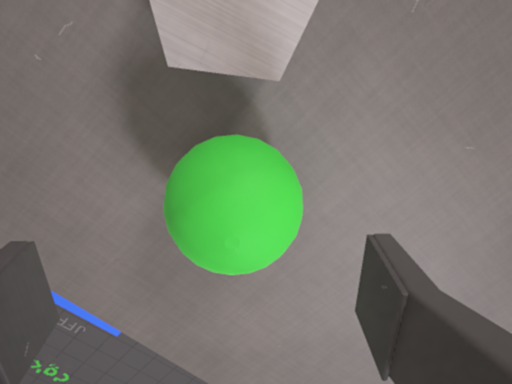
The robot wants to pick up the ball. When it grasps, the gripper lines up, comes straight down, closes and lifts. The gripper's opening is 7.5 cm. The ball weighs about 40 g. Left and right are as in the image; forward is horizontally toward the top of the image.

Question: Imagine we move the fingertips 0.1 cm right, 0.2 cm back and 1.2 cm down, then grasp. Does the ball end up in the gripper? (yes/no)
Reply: no

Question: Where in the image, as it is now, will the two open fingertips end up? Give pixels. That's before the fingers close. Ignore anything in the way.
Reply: (76, 257) and (348, 251)

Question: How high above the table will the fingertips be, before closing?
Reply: 5.9 cm

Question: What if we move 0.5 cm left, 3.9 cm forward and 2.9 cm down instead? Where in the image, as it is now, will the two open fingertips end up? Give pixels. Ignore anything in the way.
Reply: (47, 93) and (327, 91)
